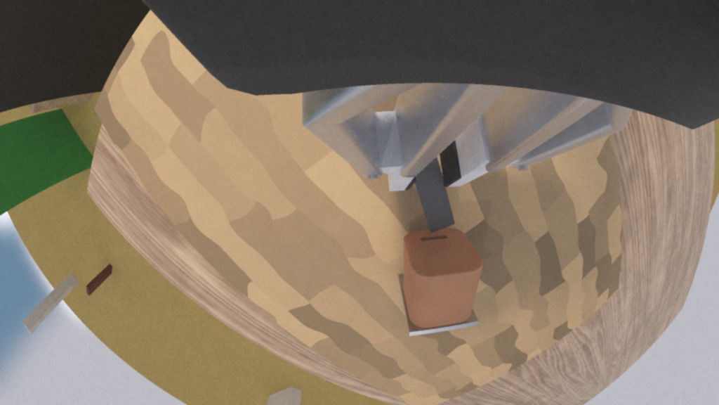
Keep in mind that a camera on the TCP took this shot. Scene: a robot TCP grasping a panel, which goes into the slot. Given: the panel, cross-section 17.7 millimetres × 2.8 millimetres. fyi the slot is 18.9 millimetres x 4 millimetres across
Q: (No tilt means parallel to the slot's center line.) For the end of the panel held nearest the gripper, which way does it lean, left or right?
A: left
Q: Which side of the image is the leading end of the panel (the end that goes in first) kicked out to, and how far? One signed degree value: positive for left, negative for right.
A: -15.8°
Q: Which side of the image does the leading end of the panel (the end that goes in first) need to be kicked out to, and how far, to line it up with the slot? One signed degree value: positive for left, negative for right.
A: 15.8°
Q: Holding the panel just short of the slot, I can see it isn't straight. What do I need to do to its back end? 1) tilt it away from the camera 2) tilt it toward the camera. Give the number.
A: 1
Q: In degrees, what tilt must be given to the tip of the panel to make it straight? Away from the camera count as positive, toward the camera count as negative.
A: -7.4°
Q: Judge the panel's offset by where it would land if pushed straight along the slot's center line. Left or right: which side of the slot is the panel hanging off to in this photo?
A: right
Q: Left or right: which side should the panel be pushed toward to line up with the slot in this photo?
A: left
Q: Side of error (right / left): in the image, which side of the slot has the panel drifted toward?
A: Right
